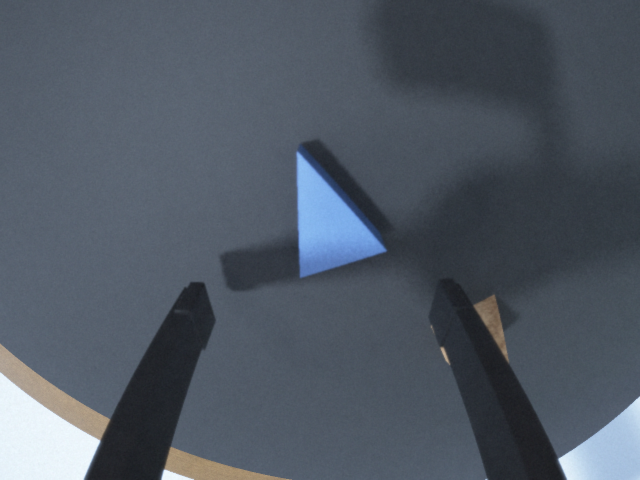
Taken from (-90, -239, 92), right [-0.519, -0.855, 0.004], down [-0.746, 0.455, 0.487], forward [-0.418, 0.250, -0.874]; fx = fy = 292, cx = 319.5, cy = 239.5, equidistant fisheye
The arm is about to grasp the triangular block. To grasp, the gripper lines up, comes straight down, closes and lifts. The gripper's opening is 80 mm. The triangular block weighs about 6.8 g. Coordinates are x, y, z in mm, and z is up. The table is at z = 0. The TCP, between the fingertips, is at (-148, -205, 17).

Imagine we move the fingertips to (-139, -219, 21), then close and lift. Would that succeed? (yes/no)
no
